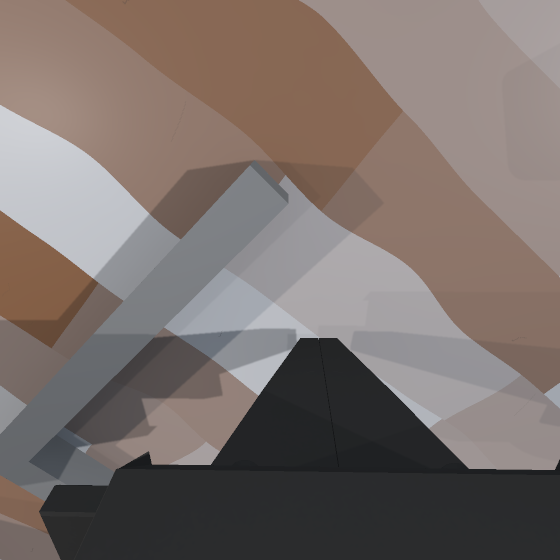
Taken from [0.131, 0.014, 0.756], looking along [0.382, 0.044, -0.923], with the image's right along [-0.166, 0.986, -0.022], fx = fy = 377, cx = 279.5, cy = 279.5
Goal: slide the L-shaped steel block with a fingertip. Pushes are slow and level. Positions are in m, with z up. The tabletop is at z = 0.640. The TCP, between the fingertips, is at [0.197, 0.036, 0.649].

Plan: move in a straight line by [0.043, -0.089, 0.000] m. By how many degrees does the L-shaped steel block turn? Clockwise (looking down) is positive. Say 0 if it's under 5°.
0
